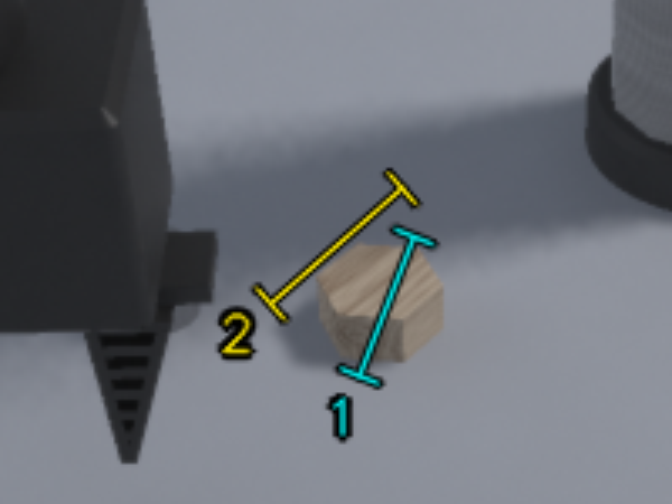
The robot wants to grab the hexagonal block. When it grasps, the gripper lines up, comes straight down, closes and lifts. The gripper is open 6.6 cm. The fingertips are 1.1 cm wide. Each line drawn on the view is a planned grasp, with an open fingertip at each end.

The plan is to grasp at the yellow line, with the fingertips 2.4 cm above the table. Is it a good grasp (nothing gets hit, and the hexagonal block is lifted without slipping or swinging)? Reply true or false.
false
